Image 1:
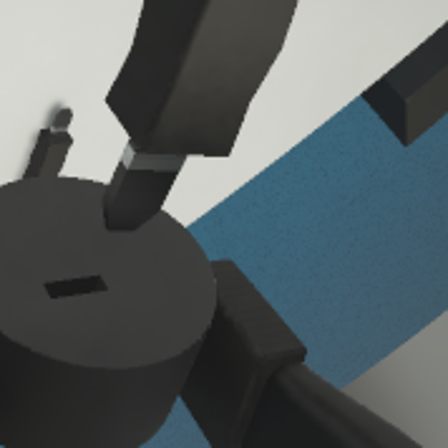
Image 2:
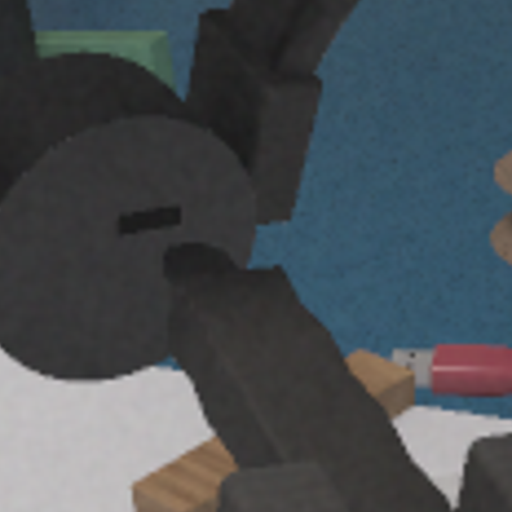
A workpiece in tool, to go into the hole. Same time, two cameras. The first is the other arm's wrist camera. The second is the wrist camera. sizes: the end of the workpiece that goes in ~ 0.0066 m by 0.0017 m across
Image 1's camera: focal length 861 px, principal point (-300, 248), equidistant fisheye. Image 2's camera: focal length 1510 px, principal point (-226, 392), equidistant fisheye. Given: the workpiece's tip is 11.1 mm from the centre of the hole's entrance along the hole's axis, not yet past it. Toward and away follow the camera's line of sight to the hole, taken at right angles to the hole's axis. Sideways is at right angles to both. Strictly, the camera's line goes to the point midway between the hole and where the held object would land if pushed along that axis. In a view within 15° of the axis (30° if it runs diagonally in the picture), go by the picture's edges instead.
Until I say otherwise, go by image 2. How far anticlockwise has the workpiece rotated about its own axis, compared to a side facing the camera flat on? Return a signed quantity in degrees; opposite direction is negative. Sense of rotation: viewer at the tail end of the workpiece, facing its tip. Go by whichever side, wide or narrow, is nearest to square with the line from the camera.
-32
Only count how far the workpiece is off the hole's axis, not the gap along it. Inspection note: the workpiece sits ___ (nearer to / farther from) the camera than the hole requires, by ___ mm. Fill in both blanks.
Nearer to, 3 mm
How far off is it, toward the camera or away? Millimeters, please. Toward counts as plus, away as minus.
+3 mm
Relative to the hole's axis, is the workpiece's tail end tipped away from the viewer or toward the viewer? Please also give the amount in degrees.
8° toward
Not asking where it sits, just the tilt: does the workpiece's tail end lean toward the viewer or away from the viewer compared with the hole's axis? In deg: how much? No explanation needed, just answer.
8° toward
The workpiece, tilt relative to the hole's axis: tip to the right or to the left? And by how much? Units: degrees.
4° right
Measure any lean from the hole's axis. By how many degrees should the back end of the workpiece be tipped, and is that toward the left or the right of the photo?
4°, toward the right.
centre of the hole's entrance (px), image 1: (76, 286)
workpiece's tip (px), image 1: (119, 228)
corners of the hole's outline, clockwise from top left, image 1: (42, 283), (99, 274), (108, 290), (50, 299)
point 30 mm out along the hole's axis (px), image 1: (133, 51)
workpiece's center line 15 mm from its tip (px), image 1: (175, 111)
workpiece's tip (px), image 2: (184, 247)
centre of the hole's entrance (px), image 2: (149, 220)
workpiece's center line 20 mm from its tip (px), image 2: (249, 347)
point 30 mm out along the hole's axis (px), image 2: (277, 376)
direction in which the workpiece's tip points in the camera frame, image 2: [-0.07, -0.53, 0.84]
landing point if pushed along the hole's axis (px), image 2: (140, 195)
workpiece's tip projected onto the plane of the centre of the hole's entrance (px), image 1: (96, 305)
